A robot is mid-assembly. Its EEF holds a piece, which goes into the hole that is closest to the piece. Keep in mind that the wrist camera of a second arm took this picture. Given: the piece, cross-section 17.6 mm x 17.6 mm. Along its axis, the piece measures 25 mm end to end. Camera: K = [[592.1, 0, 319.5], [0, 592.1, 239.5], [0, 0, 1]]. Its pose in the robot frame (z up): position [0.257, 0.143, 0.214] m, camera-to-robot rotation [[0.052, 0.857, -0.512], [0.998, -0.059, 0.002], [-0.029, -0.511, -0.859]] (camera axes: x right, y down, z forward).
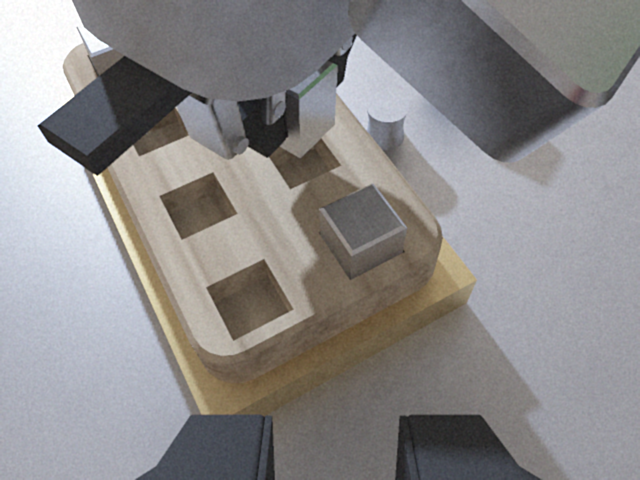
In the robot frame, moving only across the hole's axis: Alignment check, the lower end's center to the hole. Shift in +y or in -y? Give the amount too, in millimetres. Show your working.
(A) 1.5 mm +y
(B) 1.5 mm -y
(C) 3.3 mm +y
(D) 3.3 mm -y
Move right ≈ 1.4 mm, along [-0.04, 1.00, 0.00]
Move away from the camera ≈ -3.3 mm, along [-1.00, -0.04, 0.00]
y: 1.4 × 1.0 + -3.3 × -0.04 = 1.5 mm
=> A

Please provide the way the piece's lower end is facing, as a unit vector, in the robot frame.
[0.06, -0.05, -1.00]

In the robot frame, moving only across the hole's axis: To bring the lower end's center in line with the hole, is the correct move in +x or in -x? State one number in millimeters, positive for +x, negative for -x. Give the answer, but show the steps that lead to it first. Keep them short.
Move right ≈ 1.4 mm, along [-0.04, 1.00, 0.00]
Move away from the camera ≈ -3.3 mm, along [-1.00, -0.04, 0.00]
x: 1.4 × -0.04 + -3.3 × -1.0 = 3.2 mm
=> +3.2

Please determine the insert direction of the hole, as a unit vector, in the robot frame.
[0.00, 0.00, -1.00]

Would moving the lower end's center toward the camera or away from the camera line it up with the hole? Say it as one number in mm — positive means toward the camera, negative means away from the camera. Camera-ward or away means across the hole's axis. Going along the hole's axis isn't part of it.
+3.3

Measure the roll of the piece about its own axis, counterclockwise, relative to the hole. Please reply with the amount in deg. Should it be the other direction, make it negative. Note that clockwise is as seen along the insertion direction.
+24

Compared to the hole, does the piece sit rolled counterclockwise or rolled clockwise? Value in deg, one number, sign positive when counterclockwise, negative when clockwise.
+24

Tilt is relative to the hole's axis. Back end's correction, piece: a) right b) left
b

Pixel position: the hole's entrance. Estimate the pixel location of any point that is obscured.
x=302, y=157

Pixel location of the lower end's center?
x=295, y=130

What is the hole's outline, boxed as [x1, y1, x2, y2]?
[263, 127, 341, 189]

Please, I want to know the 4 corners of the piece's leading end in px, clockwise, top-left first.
x=259, y=134, x=291, y=106, x=330, y=127, x=299, y=157

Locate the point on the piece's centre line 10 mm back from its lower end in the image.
x=294, y=106

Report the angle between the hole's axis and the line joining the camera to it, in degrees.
39

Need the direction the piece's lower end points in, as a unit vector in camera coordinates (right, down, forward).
[-0.01, 0.57, 0.82]

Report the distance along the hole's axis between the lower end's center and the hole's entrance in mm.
9.2 mm

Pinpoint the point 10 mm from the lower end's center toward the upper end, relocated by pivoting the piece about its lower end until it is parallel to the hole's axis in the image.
x=293, y=108

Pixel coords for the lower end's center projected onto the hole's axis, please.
x=300, y=138

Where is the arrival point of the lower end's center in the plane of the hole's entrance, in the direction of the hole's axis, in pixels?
x=297, y=149
